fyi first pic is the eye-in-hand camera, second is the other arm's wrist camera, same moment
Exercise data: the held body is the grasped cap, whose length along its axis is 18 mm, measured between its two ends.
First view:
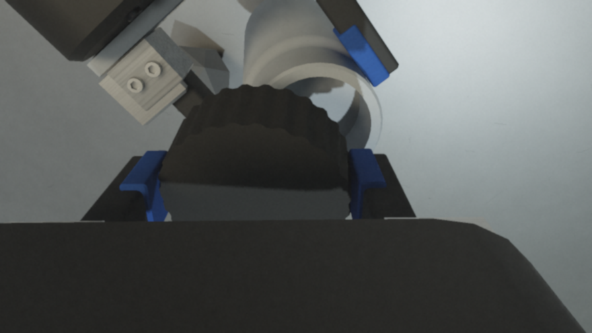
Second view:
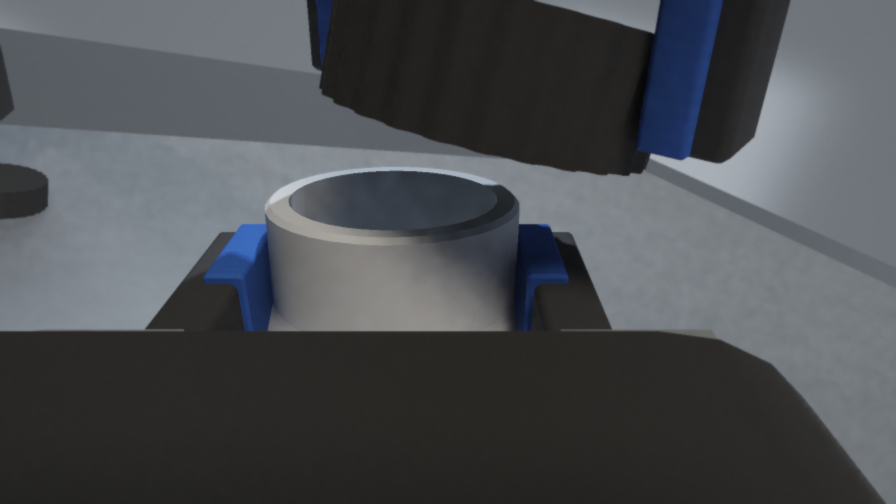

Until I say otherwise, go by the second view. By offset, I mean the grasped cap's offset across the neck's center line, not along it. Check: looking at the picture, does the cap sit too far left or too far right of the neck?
Too far right

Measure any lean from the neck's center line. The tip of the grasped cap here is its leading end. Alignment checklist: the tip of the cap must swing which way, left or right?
right

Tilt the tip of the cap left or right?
Right

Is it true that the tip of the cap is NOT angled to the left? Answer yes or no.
no

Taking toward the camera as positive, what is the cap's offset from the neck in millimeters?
10.3 mm

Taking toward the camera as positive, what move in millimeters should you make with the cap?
-10.3 mm
